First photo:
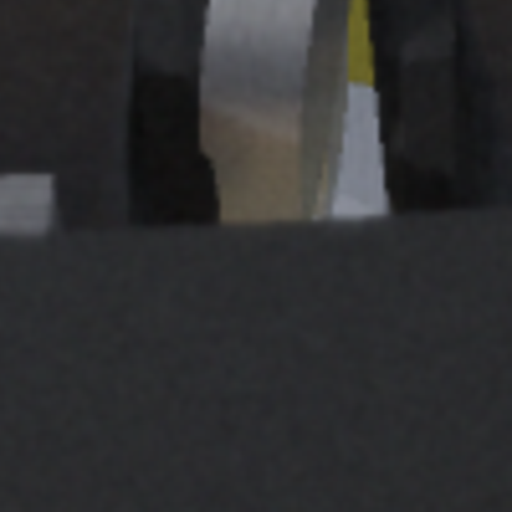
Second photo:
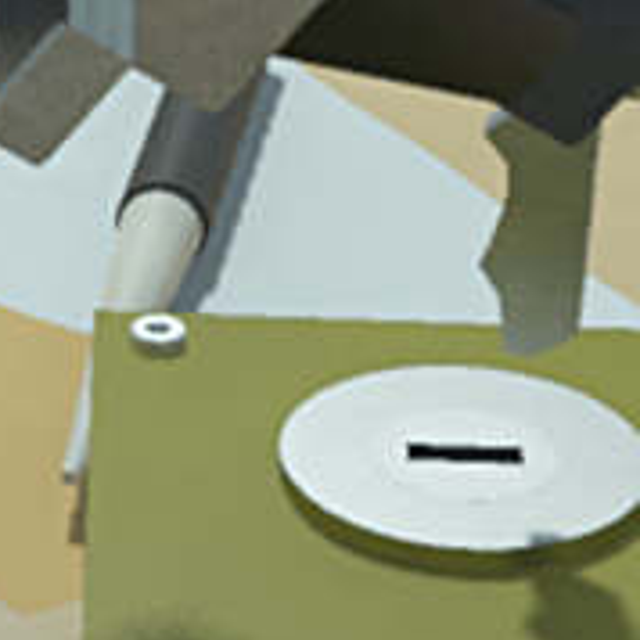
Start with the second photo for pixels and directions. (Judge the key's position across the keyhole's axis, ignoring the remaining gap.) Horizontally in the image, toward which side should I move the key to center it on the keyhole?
The left.

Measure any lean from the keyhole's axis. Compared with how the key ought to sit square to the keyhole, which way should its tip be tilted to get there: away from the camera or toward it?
Toward it

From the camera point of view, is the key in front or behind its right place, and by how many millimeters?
In front, 3.3 mm

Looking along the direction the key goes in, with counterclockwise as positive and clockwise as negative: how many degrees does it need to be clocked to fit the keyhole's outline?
12°
